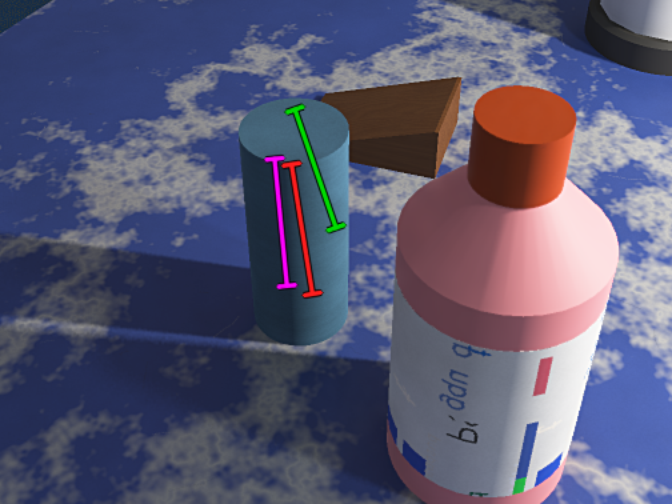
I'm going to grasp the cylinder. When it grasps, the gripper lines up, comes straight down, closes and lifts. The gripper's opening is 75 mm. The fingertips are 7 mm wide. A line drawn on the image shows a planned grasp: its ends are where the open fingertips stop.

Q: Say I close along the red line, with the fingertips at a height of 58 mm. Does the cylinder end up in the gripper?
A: Yes.
